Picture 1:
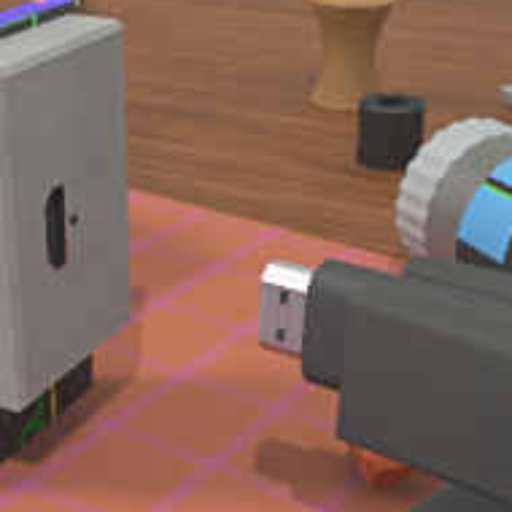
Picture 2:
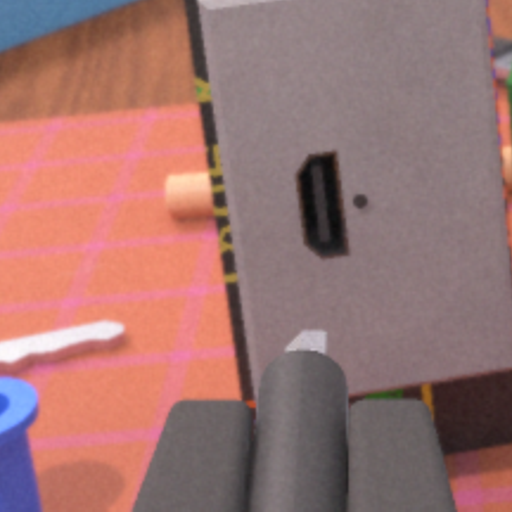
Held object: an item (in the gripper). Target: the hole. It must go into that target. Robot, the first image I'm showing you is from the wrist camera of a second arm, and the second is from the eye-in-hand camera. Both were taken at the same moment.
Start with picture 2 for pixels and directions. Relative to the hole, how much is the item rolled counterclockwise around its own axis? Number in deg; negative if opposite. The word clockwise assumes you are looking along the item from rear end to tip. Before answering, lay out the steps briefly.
Across its tip, its midline runs from [285, 387] to [326, 387]
Matched to the hole, that would run from [286, 389] to [326, 385]
So it's rolled about 7° clockwise
=> -7

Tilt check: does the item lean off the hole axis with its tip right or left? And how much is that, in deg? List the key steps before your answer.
Tip at [306, 387]
20 mm back along its center line: [300, 494]
If it were straight, that would be at [323, 491]
The difference has a component of 22.6 px left
At about 10.23 px/mm, that's 22.6 / 10.23 = 2.2 mm
Its rear end leans asin(2.2 / 20) = 6° that way, so its tip points right
=> right, 6 degrees

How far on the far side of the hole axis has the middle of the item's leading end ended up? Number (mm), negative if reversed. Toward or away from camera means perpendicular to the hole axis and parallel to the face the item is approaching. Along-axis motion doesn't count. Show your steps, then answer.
Picture 2: tip at [306, 387], hole at [321, 206]
Picture 1: tip at [265, 305], hole at [56, 229]
Let g be the gap along the axis, d the offset away from picture 2's camera, and s the offset to the right in picture 2
s ≈ -6.1 mm
In picture 2 it looks 18.8 mm out along the axis: 0.41 g + 0.91 d + 0.03 s = 18.8
In picture 1 it looks 33.9 mm out along the axis: 0.85 g + 0.27 d + 0.45 s = 33.9
Solving: g = 42.6 mm, d = 1.7 mm
=> 1.7
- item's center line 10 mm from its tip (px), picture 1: [322, 321]
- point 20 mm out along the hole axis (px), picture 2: [336, 270]
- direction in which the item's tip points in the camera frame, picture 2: [-0.01, -0.25, 0.97]
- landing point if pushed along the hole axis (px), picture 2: [280, 228]
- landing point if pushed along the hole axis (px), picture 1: [37, 254]
